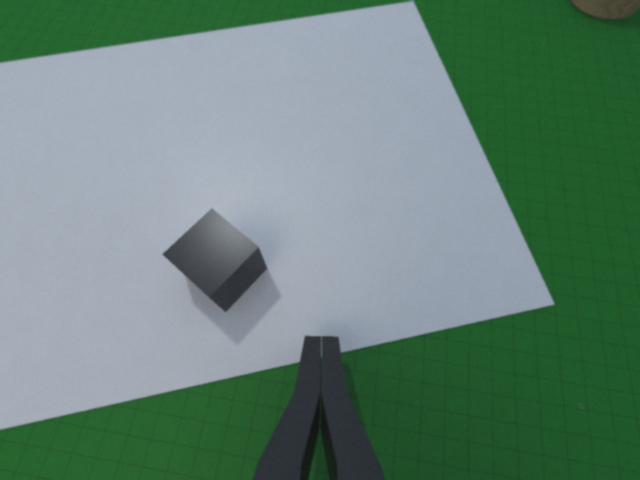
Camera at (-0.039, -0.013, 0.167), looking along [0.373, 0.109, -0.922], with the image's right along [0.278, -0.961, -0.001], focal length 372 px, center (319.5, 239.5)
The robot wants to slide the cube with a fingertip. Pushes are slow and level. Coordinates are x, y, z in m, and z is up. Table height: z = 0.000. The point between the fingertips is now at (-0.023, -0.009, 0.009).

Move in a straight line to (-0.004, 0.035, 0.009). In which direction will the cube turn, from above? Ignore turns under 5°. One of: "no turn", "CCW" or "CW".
no turn

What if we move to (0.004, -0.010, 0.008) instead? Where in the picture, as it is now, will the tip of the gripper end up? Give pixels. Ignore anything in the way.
(341, 290)

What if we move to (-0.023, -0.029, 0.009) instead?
(369, 367)
